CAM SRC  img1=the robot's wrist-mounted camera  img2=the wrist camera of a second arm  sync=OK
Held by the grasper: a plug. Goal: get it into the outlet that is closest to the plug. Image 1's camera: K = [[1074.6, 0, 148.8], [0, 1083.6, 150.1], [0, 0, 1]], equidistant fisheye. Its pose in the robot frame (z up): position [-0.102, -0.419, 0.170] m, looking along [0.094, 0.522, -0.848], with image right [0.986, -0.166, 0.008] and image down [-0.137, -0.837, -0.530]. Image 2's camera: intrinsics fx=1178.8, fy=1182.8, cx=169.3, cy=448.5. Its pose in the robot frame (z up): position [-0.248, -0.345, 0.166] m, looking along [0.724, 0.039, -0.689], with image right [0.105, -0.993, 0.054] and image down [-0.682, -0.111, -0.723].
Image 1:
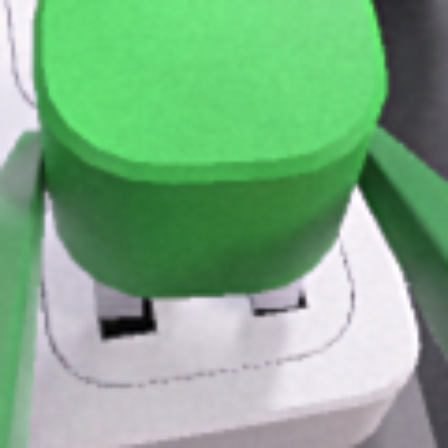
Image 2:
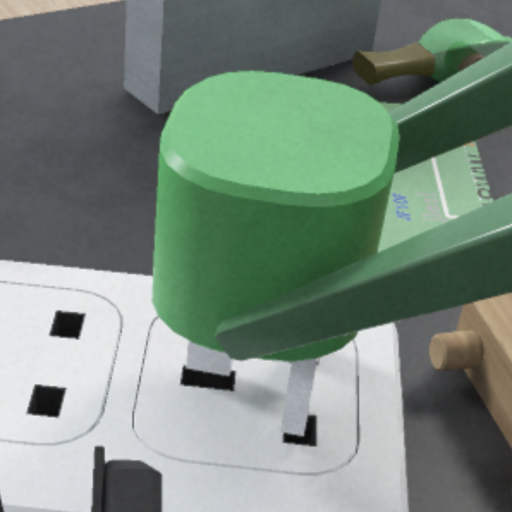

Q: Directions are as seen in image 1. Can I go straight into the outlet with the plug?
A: No. Roll the plug 6° counterclockwise, as seen from its rear end. Then push it straight in.
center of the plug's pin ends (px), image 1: (190, 241)
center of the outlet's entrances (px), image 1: (190, 247)
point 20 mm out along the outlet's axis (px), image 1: (196, 177)
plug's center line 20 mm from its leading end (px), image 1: (196, 170)
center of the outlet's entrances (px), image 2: (249, 382)
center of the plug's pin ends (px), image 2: (250, 374)
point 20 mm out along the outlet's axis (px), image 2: (261, 292)
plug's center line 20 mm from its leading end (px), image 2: (262, 283)
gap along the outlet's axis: 1.8 mm
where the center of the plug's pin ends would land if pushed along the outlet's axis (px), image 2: (249, 382)
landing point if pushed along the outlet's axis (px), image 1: (190, 247)
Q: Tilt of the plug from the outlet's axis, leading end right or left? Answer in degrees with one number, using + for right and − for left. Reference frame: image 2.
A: 0
